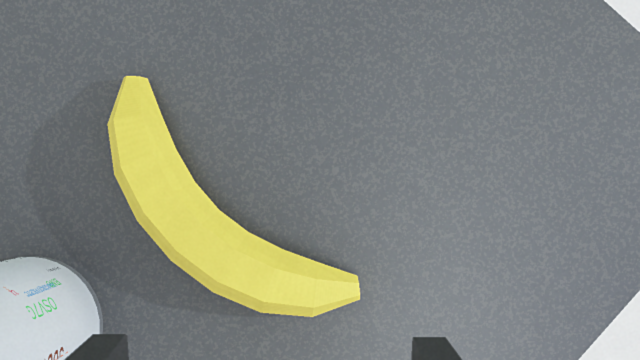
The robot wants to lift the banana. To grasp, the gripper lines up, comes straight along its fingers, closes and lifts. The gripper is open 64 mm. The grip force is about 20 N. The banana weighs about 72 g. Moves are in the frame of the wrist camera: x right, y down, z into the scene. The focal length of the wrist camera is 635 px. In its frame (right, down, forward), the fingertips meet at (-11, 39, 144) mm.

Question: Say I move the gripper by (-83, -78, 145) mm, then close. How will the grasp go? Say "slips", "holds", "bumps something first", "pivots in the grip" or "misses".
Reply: slips

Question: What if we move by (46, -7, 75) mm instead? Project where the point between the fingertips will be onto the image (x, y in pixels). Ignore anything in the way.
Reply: (420, 273)

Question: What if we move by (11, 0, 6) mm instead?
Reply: (319, 347)
